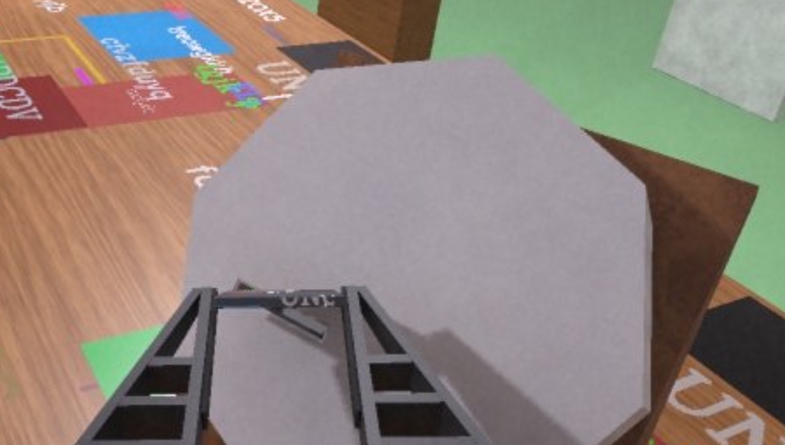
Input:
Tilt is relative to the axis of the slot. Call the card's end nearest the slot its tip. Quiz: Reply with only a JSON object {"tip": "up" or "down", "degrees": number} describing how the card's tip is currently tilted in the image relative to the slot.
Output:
{"tip": "up", "degrees": 3}
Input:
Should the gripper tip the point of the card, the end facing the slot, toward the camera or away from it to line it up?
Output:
Toward the camera
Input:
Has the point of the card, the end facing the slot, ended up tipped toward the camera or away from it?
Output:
Away from it
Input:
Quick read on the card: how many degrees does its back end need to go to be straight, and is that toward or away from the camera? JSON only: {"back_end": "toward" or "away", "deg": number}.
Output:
{"back_end": "away", "deg": 27}
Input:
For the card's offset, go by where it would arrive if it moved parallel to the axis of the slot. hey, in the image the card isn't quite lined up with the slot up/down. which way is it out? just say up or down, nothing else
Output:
up
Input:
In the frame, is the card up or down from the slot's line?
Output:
It's up from the line in the frame.
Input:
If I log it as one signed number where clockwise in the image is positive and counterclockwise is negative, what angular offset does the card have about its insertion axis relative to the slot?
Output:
-27°
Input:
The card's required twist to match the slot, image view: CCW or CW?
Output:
CW
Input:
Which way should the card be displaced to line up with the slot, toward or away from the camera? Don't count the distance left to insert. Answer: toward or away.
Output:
away
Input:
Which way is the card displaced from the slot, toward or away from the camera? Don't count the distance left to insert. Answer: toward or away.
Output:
toward
